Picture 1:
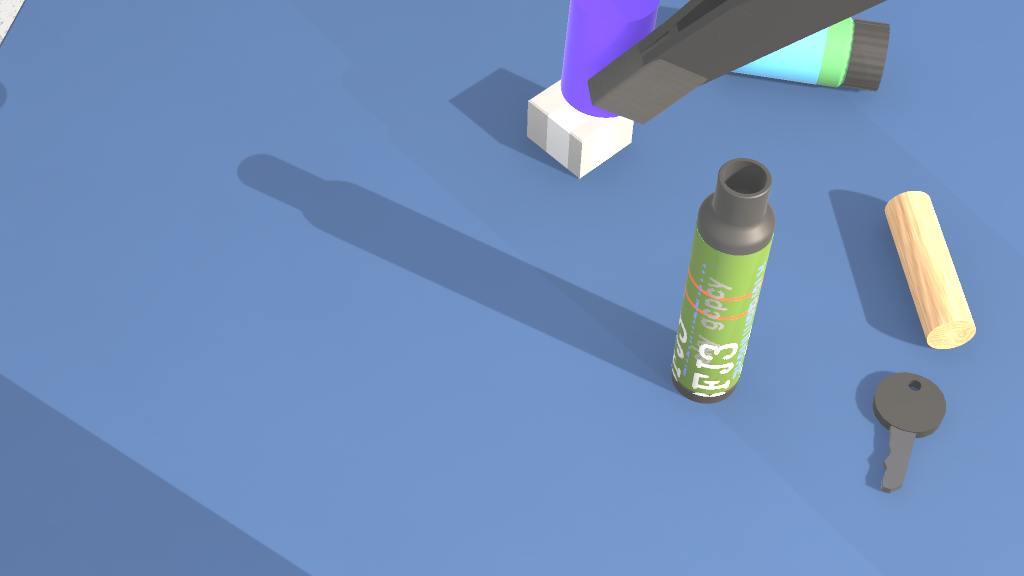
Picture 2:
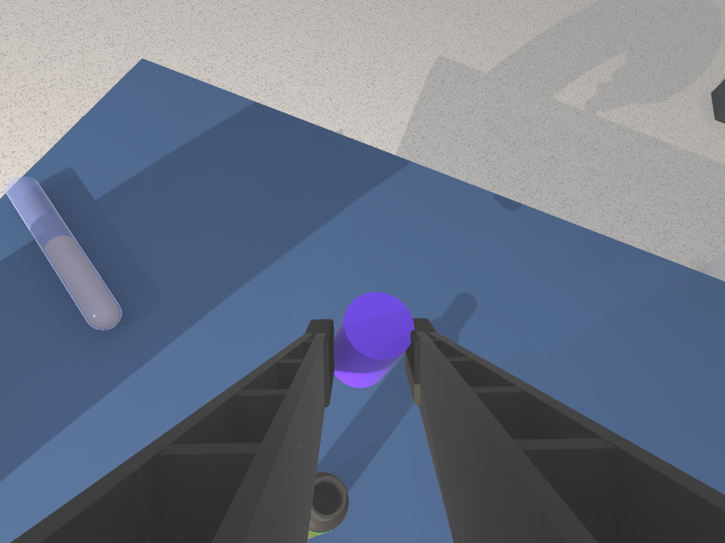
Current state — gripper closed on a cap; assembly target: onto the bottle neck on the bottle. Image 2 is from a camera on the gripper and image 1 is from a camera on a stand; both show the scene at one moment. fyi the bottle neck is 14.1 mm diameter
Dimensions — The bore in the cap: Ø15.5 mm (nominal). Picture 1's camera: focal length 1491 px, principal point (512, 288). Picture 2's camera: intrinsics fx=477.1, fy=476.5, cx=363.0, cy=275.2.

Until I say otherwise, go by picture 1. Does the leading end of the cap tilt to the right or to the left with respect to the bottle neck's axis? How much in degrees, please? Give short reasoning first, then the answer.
Leading end at (601, 89)
20 mm back along its center line: (610, 26)
If it were straight, that would be at (607, 27)
The difference has a component of 3.6 px to the right
At about 4.3 px/mm, that's 3.6 / 4.3 = 0.8 mm
Its tail end leans asin(0.8 / 20) = 2° that way, so its leading end points to the left
=> left, 2 degrees
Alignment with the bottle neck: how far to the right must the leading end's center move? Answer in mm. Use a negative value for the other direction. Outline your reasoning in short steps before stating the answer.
Leading end at (601, 89), bottle neck at (745, 177)
Gap along the axis ≈ 32.5 mm
Pushed straight on, it lands at (594, 178)
Its miss has a component of 149.1 px to the left
Scale that way ≈ 3.85 px/mm
Offset = 149.1 / 3.85 = 38.7 mm
=> +38.7
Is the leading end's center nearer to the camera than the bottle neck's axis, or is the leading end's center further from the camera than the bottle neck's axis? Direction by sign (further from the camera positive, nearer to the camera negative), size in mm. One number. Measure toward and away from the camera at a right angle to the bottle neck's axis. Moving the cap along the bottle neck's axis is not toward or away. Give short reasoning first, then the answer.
Leading end at (601, 89), bottle neck at (745, 177)
Gap along the axis ≈ 32.5 mm
Pushed straight on, it lands at (594, 178)
Its miss has a component of 21.2 px nearer to the camera
Scale that way ≈ 2.86 px/mm
Offset = 21.2 / 2.86 = 7.4 mm
=> -7.4
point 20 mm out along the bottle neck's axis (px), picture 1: (756, 124)
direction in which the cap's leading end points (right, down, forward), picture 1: [-0.06, 0.62, 0.78]
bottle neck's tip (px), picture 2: (327, 496)
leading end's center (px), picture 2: (358, 358)
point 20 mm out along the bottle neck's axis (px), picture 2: (335, 489)
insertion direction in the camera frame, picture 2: [-0.19, 0.50, 0.84]
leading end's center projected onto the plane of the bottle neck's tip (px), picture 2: (343, 387)
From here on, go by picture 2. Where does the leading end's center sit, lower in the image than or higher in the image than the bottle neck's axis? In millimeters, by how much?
higher, 39.1 mm
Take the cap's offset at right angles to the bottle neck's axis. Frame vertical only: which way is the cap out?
Toward the top
